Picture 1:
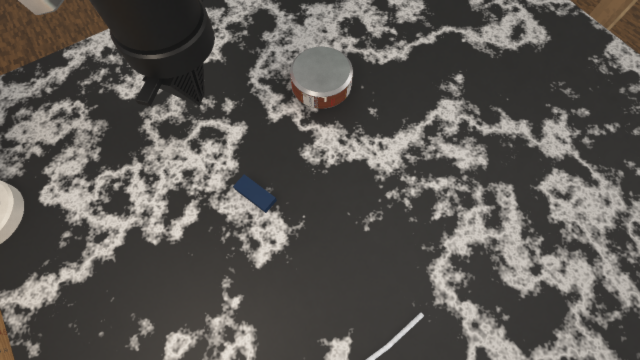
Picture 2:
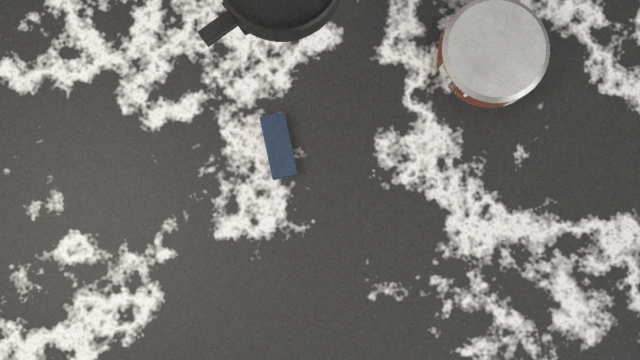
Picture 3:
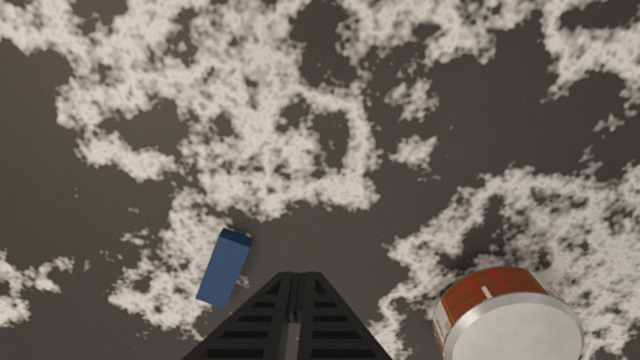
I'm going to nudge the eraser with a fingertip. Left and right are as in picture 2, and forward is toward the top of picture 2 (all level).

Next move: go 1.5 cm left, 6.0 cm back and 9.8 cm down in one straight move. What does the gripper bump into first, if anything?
The eraser
